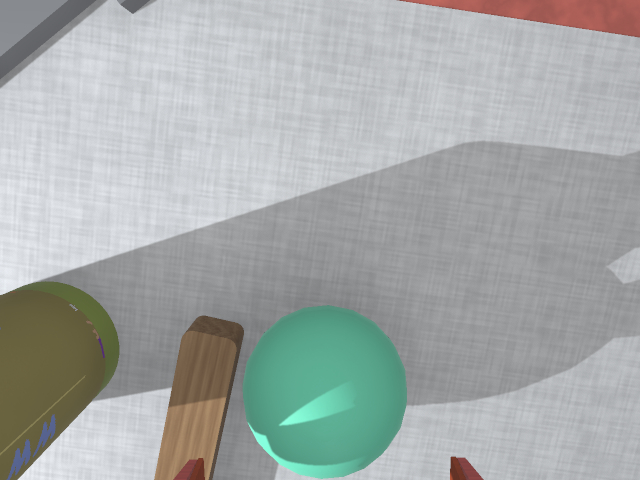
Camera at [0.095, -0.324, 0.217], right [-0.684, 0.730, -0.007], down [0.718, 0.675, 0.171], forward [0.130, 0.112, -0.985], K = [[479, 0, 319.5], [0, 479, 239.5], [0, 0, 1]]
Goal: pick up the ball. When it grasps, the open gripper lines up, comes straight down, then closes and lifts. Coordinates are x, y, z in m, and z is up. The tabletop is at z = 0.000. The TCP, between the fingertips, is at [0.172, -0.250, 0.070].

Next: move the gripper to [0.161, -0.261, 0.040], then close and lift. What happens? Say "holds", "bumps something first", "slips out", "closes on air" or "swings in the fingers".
holds
